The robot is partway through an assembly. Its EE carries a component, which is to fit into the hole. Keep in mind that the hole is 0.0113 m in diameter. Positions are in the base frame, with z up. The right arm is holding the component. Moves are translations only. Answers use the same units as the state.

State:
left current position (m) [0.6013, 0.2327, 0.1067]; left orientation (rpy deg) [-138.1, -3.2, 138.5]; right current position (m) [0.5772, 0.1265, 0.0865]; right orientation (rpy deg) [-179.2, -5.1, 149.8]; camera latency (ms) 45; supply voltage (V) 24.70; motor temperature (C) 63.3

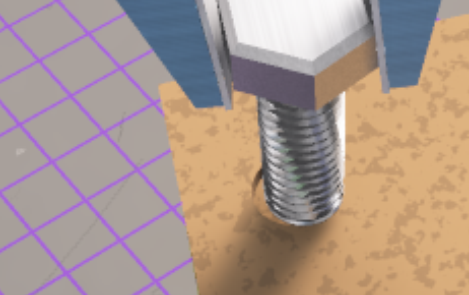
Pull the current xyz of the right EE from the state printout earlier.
[0.5772, 0.1265, 0.0865]
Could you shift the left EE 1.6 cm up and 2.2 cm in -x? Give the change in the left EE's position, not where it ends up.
[-0.0220, 0.0000, 0.0160]
